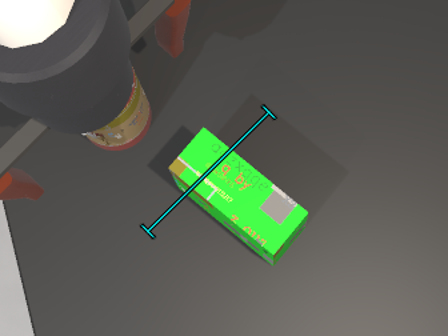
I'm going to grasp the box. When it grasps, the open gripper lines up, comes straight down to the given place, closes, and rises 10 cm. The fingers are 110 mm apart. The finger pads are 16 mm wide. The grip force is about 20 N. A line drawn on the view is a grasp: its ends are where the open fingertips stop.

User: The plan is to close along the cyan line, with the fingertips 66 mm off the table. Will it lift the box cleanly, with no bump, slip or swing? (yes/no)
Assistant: yes
